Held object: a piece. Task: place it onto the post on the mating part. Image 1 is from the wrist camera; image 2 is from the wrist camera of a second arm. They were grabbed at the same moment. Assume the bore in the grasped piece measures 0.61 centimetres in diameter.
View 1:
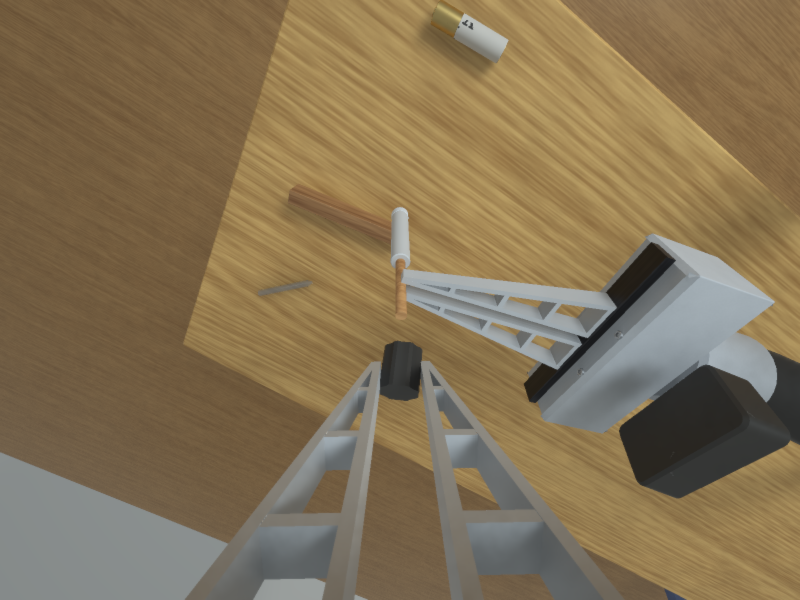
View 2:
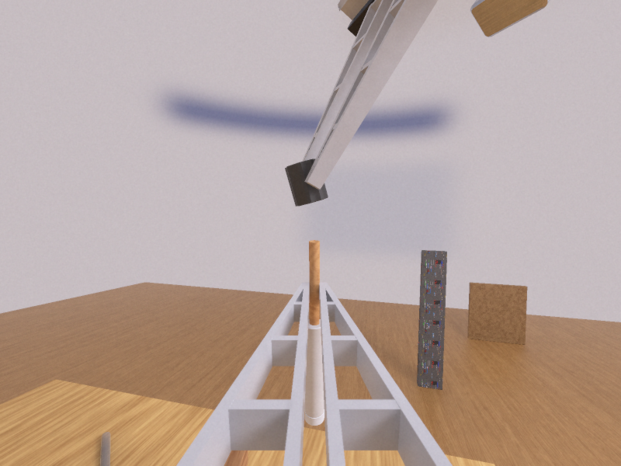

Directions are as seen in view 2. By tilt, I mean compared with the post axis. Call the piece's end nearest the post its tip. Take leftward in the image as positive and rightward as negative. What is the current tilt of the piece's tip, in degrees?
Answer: -15°
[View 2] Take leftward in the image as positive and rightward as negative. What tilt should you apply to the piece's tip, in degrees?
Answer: 15°
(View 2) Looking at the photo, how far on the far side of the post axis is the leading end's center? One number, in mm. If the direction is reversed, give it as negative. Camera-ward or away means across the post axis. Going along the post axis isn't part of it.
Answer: -1.4
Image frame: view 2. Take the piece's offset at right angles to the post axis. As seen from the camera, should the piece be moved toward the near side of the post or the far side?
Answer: far
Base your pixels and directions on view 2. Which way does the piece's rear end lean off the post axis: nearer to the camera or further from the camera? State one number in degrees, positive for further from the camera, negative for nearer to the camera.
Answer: 2
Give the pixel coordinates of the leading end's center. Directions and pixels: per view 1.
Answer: (403, 350)
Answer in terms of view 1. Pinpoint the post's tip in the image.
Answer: (401, 315)
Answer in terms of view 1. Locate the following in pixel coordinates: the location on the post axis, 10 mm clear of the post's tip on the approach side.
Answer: (401, 330)
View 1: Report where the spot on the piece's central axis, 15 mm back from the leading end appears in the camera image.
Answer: (399, 381)
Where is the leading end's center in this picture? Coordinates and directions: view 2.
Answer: (312, 202)
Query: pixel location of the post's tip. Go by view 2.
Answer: (314, 241)
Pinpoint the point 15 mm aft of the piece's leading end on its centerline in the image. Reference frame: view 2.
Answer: (304, 173)
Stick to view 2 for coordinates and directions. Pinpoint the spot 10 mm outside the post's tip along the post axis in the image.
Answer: (314, 222)
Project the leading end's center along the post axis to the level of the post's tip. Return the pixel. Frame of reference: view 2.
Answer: (312, 241)
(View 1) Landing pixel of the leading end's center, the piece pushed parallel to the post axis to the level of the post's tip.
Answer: (402, 318)
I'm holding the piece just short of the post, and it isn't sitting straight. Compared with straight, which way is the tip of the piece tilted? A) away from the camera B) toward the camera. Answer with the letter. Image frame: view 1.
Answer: B
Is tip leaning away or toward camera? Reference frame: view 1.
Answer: toward
